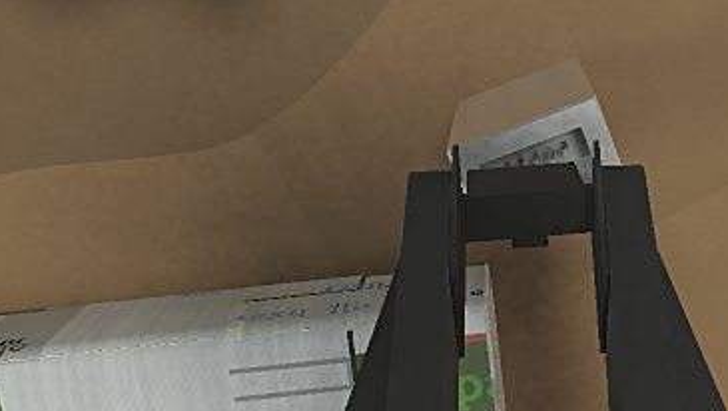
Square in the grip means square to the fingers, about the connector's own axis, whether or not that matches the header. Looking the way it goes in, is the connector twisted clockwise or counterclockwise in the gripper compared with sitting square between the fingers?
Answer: It's twisted counterclockwise in the gripper.

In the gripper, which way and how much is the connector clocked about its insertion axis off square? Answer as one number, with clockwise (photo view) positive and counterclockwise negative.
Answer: -2°

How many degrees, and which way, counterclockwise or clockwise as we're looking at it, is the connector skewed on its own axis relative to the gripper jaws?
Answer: 2 degrees counterclockwise

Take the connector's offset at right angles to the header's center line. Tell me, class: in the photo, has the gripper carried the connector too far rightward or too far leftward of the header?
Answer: It has carried it too far leftward.

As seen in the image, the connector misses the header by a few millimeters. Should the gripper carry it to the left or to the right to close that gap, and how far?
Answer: To the right, 2.0 mm

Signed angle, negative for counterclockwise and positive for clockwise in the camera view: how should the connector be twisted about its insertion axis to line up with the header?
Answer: -17°

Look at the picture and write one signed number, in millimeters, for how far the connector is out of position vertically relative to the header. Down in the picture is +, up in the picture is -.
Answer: +1.2 mm

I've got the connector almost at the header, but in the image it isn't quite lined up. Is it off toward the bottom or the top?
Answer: bottom

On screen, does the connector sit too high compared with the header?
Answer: No

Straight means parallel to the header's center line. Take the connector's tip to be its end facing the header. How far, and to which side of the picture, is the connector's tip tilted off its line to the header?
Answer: 2° to the left

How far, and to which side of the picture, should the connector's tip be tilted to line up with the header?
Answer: 2° to the right
